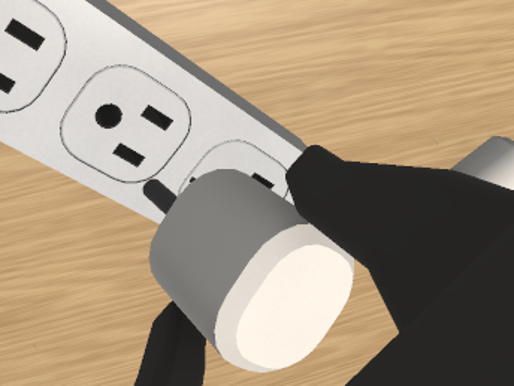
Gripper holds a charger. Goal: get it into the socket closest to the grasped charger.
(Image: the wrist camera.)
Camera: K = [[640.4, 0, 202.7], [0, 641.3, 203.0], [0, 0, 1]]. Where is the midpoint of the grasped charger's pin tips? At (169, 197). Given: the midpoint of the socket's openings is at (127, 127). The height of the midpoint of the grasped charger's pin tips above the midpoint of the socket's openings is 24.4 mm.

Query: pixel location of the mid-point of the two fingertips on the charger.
(244, 252)
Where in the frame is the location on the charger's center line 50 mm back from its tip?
(295, 307)
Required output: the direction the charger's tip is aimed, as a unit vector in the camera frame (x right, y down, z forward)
[-0.48, -0.40, 0.78]
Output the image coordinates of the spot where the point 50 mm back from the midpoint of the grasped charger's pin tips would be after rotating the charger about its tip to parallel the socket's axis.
(234, 344)
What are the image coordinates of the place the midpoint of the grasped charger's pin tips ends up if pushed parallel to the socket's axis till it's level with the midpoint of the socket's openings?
(148, 150)
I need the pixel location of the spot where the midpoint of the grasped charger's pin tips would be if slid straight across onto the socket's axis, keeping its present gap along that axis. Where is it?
(145, 172)
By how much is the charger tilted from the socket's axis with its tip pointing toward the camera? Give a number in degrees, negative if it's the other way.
-1
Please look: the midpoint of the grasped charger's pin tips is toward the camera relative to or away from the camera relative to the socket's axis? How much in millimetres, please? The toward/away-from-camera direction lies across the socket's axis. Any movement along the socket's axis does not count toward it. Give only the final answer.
Away, 8.9 mm
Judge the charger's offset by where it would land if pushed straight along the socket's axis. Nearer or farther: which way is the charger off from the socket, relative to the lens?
Farther
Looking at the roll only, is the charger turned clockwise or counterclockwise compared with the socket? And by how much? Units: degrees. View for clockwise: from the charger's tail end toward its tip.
Clockwise, 1°
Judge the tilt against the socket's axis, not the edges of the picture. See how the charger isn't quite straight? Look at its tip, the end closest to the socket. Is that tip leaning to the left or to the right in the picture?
Left
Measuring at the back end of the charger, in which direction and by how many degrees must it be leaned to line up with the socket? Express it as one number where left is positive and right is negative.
+14°
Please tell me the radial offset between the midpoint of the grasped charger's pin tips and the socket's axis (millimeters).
9.3 mm
